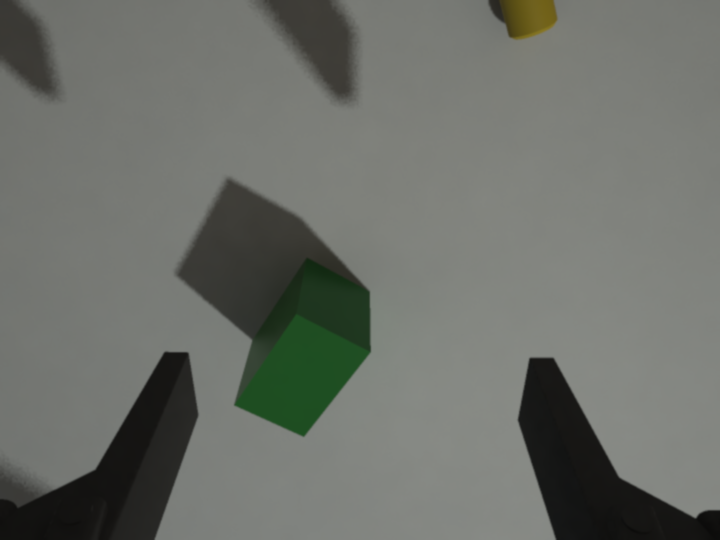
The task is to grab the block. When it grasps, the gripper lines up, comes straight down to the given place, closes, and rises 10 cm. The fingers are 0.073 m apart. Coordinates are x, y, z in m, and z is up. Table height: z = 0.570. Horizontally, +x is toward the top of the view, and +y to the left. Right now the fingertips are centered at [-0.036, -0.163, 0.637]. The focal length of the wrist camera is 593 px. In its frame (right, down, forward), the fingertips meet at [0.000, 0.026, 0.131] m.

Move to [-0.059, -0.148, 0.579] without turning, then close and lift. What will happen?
It's held firmly, and lifts cleanly.
